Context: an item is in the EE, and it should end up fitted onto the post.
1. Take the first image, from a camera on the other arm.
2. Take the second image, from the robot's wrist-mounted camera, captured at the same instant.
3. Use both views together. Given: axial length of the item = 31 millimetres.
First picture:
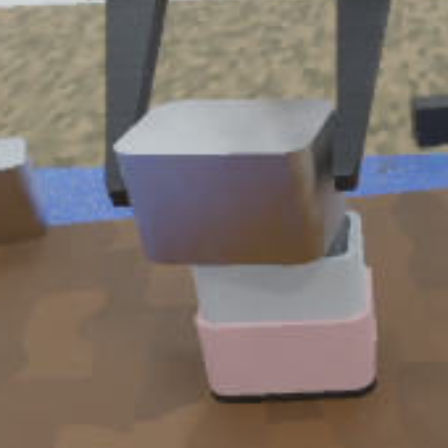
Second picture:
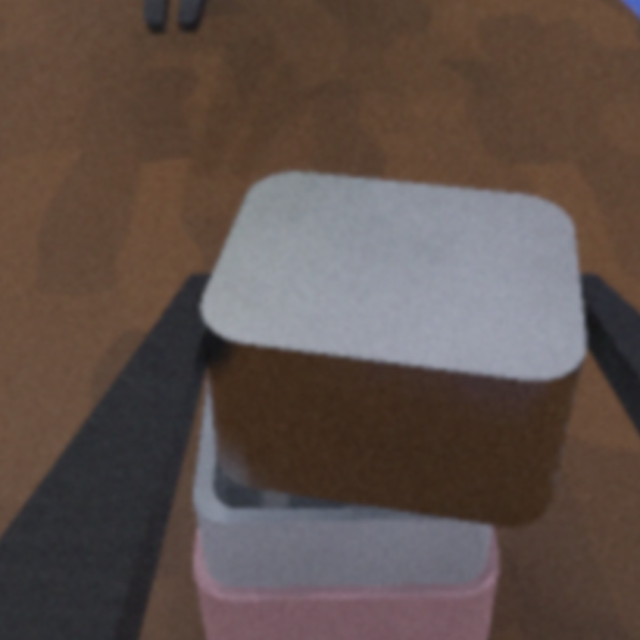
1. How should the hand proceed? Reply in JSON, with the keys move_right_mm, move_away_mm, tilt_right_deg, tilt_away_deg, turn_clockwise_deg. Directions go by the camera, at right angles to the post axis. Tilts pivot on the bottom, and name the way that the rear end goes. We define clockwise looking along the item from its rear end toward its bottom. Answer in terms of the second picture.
{"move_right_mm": -8.0, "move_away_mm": -2.4, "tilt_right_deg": -1, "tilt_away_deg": -2, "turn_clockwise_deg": -10}
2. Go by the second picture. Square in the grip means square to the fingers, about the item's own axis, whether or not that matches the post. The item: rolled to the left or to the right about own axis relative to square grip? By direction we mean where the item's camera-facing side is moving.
Left
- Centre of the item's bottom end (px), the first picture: [249, 232]
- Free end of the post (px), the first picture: [278, 237]
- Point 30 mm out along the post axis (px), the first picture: [263, 135]
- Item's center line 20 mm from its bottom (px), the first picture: [235, 165]
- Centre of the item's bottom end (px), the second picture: [389, 402]
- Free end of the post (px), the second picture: [342, 423]
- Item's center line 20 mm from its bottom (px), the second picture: [394, 316]
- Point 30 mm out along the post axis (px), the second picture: [340, 296]
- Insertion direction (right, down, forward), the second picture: [0.02, 0.83, 0.56]
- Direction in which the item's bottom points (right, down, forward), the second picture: [0.00, 0.85, 0.53]
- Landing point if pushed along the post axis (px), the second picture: [389, 413]
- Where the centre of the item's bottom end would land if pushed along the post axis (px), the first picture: [250, 241]
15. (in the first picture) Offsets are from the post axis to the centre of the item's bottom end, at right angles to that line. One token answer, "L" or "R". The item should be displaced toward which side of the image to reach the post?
R
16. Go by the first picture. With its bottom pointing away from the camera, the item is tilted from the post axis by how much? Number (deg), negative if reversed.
+2
